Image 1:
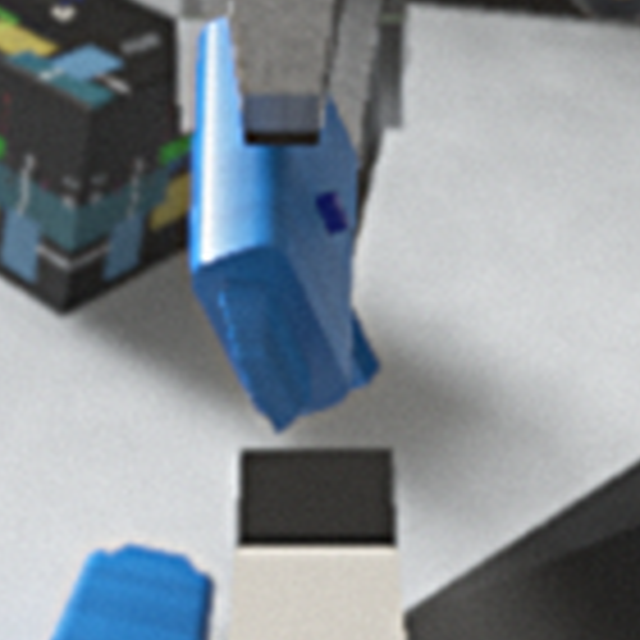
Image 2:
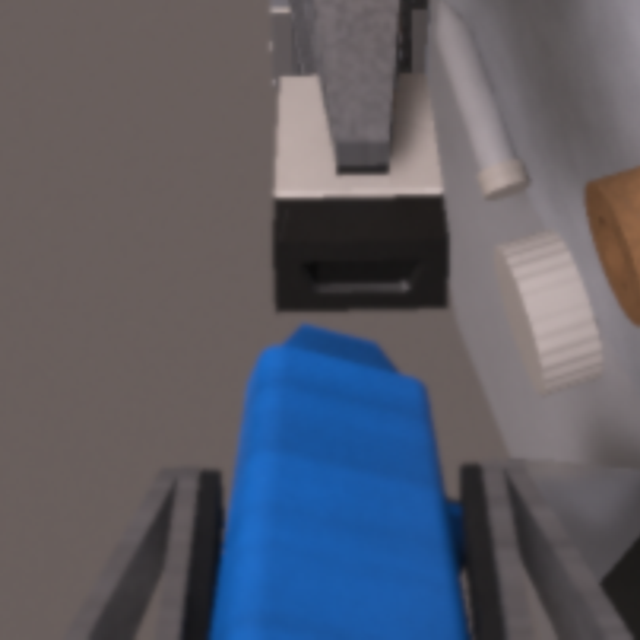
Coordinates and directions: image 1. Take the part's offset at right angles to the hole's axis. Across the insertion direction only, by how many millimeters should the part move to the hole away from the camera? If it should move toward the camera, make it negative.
+3 mm
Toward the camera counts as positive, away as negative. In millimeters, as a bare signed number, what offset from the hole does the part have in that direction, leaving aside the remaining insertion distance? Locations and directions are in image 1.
3
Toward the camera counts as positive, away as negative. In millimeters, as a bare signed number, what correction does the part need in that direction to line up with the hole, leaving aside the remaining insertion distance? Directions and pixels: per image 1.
-3
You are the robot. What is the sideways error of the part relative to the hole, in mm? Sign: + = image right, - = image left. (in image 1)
-3 mm
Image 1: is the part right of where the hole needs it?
no
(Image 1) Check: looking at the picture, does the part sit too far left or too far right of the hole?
Too far left
